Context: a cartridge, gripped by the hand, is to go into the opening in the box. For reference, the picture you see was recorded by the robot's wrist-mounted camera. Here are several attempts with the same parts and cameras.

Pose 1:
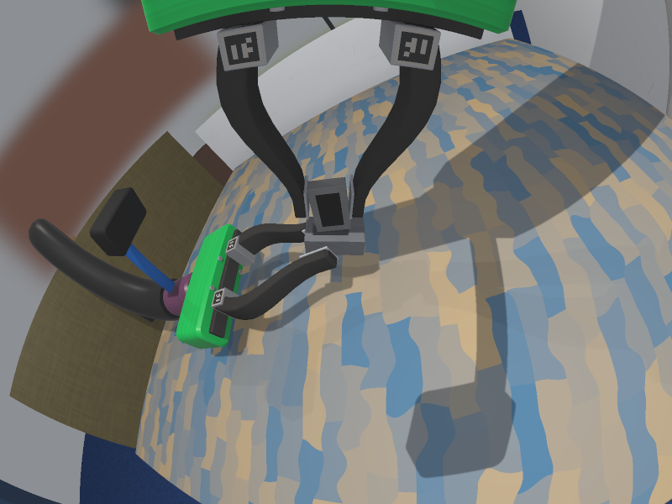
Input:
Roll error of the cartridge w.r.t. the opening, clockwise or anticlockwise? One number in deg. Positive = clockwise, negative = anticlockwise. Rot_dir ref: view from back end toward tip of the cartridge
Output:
-1

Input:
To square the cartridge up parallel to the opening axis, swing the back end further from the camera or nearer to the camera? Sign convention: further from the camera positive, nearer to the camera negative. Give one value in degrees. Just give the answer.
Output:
-1

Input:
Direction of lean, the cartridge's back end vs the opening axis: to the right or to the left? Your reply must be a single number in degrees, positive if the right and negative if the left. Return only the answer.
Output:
-8

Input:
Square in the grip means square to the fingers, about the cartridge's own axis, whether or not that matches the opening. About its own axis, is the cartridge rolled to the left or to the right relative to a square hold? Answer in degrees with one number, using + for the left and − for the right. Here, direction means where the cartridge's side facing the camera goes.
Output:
0

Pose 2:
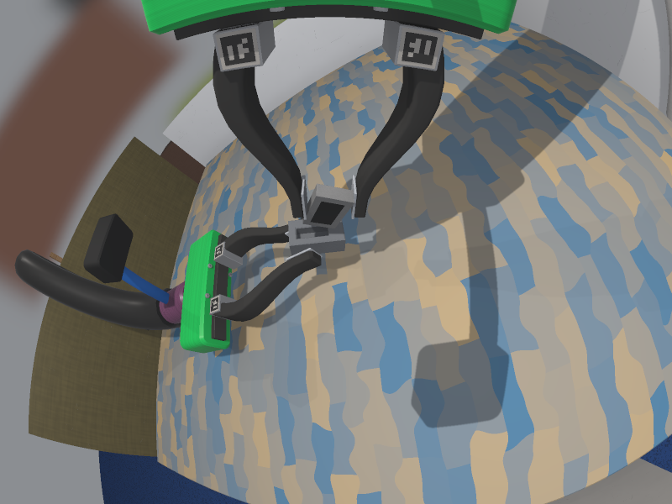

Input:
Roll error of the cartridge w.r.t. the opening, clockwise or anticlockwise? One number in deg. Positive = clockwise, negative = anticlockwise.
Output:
7

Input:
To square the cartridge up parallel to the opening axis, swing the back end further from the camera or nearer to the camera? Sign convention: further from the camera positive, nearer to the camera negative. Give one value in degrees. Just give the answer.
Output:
12

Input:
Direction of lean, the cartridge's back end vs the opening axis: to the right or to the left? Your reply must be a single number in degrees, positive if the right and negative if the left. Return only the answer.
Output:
16

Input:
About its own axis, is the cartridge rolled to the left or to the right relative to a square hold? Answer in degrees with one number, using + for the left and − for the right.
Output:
2

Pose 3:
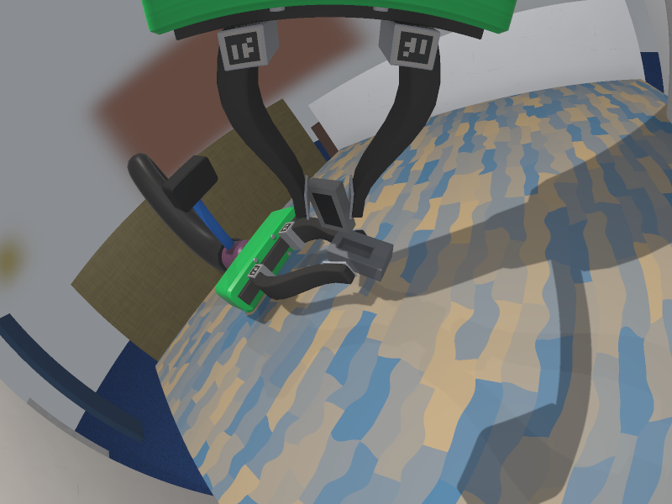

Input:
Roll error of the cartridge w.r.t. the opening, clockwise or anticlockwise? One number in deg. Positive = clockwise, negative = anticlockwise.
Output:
2

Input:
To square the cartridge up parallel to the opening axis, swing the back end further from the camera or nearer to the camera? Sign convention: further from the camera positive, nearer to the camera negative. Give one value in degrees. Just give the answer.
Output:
-5

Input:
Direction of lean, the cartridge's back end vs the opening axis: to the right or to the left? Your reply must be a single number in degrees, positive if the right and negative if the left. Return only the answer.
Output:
-9

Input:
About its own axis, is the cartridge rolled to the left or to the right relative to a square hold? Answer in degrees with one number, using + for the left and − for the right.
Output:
31

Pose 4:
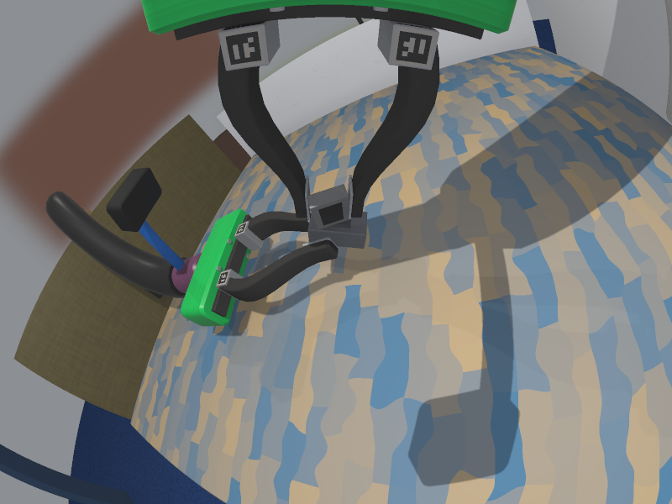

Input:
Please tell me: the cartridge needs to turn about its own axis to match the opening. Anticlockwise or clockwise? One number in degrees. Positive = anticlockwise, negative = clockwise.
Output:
-24

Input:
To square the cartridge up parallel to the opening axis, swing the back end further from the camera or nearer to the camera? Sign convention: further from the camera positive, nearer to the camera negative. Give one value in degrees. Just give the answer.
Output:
21

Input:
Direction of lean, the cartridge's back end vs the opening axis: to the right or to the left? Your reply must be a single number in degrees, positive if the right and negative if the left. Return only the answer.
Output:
-5

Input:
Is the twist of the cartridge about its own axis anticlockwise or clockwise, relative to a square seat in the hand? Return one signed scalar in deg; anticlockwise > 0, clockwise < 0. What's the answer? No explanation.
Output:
17

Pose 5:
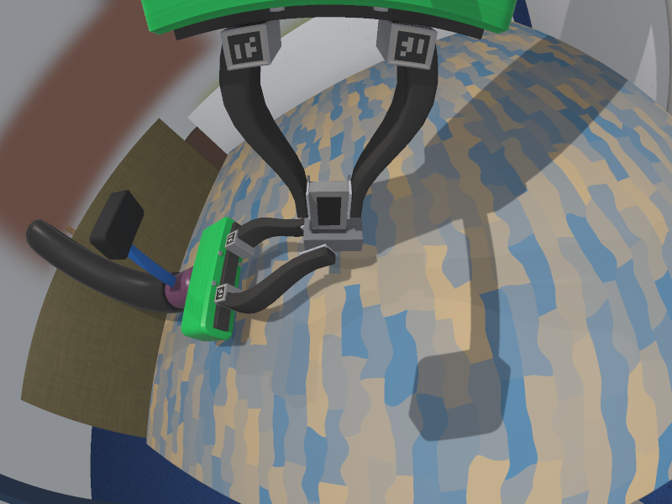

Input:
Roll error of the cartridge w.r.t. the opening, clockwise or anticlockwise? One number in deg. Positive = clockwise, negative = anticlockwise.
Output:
0

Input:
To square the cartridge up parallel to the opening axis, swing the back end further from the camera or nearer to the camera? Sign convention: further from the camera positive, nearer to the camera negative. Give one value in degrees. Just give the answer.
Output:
0

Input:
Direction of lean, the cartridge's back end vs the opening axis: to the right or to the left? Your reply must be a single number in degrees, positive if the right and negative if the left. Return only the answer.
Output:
0

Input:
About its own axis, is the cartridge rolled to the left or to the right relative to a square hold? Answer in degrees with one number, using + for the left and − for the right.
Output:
0

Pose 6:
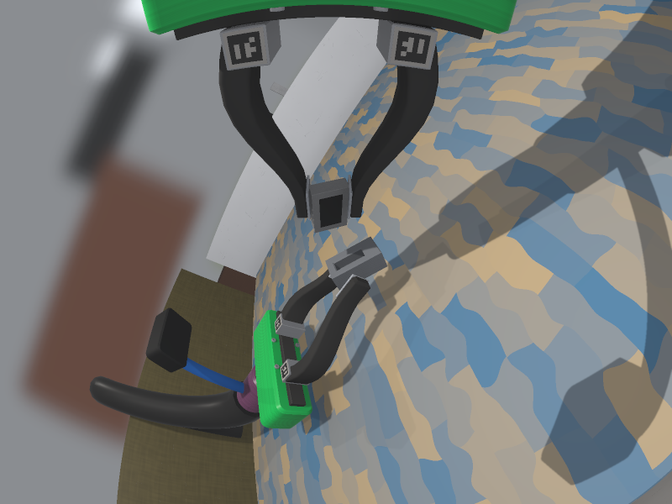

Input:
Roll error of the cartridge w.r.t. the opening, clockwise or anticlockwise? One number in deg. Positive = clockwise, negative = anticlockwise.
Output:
2

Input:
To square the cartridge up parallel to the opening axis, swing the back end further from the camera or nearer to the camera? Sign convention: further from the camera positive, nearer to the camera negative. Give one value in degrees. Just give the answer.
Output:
26

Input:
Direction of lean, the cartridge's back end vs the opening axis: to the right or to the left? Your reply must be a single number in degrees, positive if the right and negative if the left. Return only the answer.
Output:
17

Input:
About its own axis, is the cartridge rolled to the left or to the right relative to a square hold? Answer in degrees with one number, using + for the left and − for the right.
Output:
-17

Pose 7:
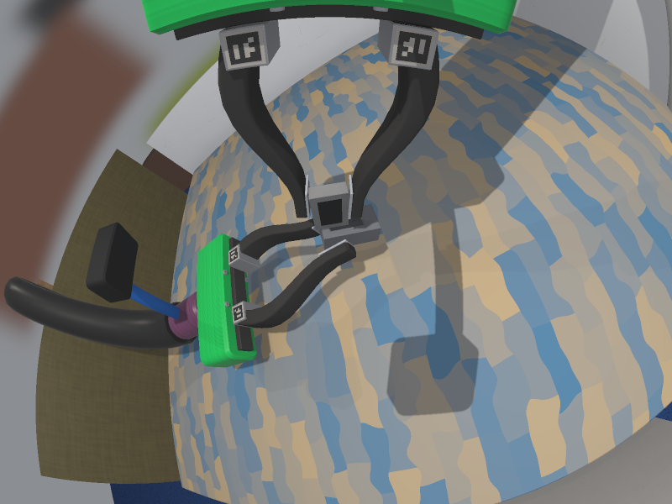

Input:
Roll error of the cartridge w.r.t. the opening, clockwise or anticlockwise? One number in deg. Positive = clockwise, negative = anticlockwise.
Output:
4

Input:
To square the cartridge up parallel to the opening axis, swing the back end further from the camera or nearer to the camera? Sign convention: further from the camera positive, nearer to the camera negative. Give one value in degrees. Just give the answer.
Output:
7

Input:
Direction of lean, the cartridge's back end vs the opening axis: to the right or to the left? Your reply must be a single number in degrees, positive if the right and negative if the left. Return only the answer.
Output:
-3

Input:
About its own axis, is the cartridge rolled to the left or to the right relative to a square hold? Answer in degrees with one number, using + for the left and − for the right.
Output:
-9

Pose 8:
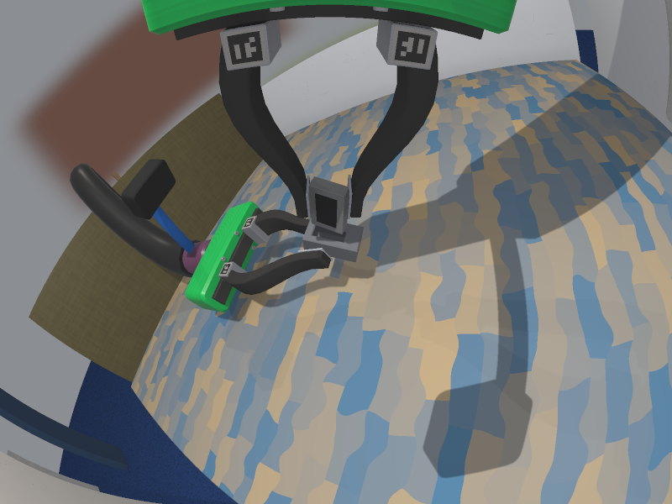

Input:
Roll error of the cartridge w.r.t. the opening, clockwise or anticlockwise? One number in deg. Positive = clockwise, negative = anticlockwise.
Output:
9

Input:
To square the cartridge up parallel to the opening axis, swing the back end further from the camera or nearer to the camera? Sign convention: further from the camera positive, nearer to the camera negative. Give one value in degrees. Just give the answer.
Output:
0

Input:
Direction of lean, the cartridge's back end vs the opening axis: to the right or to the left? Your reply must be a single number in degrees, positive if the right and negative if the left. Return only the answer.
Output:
0

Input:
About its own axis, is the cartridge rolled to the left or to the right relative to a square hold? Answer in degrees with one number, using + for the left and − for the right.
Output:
25
